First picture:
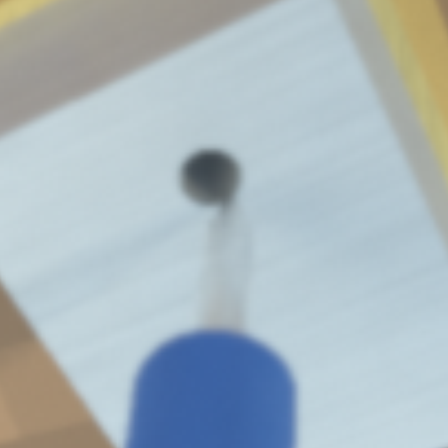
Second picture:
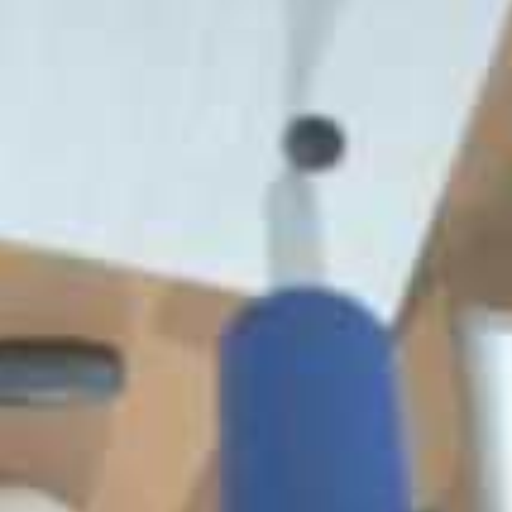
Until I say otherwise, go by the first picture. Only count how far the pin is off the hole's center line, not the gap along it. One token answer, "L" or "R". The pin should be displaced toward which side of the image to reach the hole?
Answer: L
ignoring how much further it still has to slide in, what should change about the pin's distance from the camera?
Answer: make it closer
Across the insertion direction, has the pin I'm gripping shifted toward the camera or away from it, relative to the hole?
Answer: It has shifted away from the camera.
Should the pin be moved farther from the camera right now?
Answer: No
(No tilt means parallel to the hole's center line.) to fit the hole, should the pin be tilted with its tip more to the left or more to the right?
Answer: left
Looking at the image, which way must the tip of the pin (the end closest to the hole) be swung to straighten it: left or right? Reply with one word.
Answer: left
